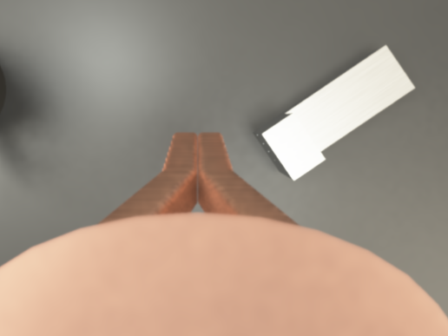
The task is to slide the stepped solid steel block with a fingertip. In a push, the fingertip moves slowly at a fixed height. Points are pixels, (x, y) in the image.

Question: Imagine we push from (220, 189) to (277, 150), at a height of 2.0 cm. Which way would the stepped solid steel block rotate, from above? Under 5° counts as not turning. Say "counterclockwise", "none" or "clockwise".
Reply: none
